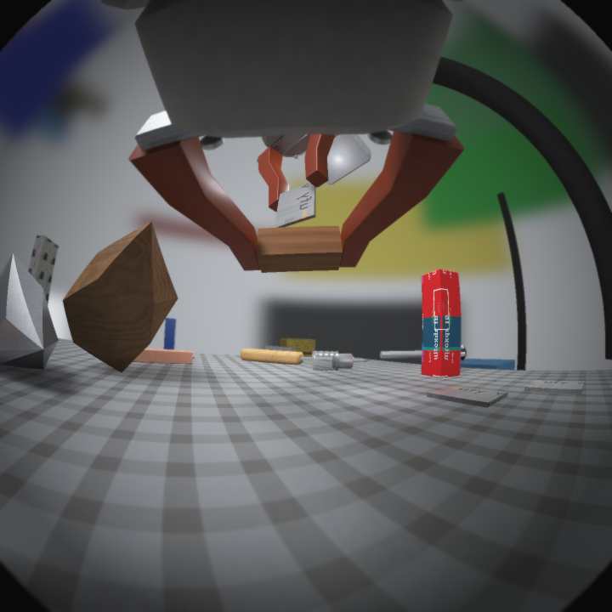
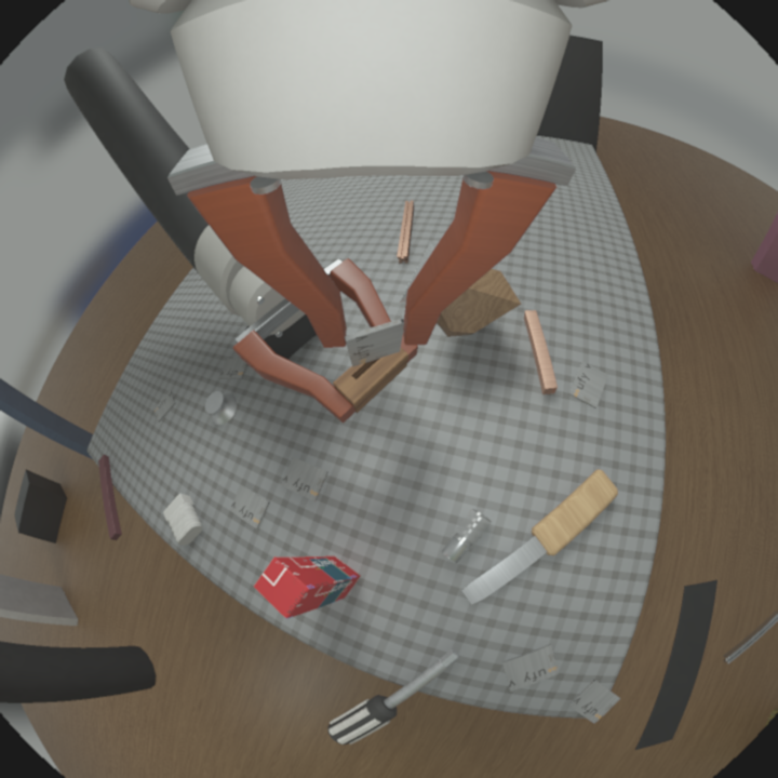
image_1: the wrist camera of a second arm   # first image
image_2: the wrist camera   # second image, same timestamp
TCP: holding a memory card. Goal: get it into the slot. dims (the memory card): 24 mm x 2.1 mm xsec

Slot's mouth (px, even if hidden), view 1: x=293, y=233
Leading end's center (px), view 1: x=294, y=222
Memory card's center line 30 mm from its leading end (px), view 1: x=297, y=190
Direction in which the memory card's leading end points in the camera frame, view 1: [-0.03, 0.89, -0.46]
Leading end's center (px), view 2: x=375, y=357
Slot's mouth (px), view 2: x=371, y=361
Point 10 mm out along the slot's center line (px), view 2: x=370, y=352
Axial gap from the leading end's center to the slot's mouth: 10.5 mm
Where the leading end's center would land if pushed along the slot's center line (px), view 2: x=376, y=366
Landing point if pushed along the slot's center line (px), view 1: x=294, y=238
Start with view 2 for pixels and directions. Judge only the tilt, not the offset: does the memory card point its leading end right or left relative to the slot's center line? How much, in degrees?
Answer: Left, 0.6°
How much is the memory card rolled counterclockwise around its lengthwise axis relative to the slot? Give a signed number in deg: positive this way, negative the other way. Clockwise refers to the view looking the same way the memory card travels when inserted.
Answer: -25.6
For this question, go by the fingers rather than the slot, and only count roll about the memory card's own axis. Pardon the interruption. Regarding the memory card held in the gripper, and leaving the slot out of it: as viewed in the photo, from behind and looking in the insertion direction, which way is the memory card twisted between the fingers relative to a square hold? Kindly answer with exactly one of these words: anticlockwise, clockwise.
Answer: anticlockwise
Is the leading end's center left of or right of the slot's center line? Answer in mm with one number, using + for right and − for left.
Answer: 2.1
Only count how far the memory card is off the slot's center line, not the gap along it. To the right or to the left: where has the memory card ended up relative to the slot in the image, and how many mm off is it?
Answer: To the right, 2.1 mm
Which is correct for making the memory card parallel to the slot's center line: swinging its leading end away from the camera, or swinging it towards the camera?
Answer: Towards
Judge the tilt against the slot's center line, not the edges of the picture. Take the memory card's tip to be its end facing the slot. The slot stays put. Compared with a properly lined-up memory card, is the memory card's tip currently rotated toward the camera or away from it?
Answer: The tip is rotated 6.8° away from the camera.
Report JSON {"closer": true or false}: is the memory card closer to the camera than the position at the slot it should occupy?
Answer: {"closer": true}
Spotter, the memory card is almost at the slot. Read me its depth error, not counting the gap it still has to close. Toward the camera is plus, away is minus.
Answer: +3.1 mm
